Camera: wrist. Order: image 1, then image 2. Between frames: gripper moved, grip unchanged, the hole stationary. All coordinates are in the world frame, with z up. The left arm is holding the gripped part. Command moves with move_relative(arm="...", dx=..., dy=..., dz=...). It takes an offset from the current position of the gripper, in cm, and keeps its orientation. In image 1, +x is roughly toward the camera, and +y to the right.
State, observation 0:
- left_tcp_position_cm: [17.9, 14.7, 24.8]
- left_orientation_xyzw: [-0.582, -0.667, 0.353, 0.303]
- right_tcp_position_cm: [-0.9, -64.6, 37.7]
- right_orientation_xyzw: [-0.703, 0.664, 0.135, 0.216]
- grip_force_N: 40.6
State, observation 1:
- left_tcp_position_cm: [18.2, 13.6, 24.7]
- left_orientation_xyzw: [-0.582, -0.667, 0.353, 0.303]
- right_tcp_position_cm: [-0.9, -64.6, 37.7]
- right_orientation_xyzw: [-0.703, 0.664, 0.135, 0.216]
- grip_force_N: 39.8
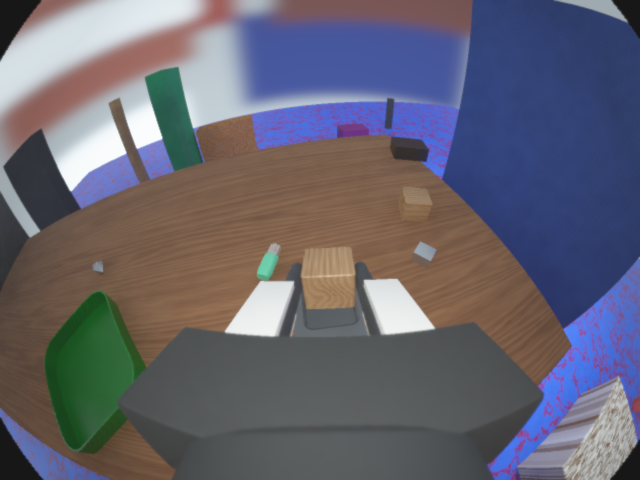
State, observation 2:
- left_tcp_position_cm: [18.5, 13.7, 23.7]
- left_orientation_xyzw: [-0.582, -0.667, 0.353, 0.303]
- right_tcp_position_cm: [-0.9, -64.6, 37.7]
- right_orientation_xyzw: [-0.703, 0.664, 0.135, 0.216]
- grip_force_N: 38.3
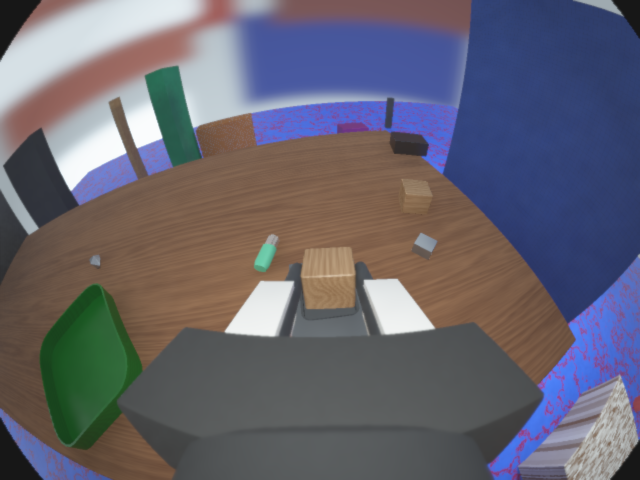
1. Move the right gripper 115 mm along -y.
move_relative(arm="right", dx=0.0, dy=-11.5, dz=0.0)
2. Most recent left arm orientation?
[-0.582, -0.667, 0.353, 0.303]
